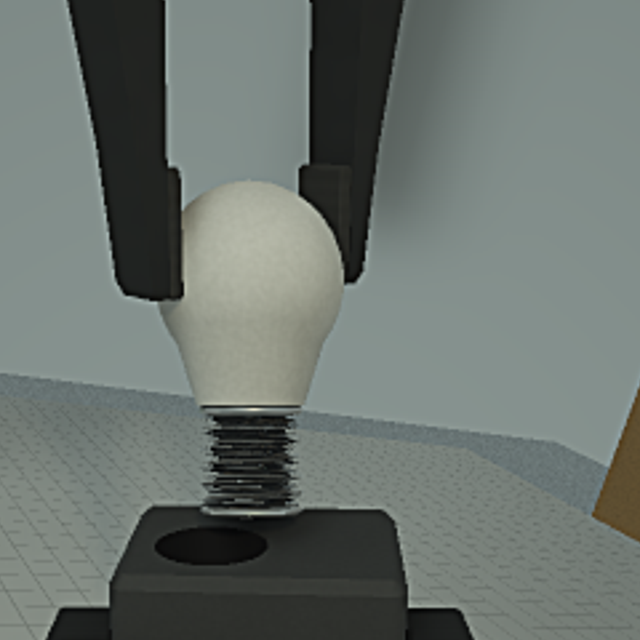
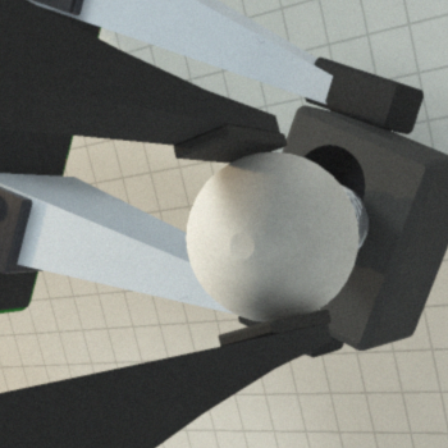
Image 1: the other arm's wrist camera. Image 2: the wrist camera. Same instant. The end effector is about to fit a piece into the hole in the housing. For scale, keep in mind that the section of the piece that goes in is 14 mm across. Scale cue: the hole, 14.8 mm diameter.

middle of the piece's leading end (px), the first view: (251, 513)
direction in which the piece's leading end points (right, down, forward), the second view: [0.20, -0.09, 0.97]
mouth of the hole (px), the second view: (328, 186)
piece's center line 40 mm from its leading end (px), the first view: (248, 193)
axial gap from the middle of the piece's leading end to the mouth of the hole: 2.9 mm
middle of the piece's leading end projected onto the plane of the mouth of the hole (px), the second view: (339, 222)
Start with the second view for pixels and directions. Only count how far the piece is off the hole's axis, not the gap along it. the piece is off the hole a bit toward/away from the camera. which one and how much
toward, 2.5 mm
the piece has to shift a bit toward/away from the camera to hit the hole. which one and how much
away, 2.5 mm
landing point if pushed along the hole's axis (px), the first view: (251, 534)
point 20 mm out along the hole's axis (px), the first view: (208, 390)
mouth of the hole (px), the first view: (211, 545)
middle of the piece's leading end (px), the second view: (331, 222)
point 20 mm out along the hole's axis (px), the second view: (265, 182)
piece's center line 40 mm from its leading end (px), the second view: (245, 244)
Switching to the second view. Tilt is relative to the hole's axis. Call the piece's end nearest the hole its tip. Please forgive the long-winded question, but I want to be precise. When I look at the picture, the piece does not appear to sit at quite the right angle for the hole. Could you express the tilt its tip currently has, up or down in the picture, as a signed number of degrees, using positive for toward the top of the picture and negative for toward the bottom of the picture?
+4°
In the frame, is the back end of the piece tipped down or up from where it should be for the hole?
down
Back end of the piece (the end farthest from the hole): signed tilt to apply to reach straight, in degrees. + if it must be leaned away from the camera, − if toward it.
13°
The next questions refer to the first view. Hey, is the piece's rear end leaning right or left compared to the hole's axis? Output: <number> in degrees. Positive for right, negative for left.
0
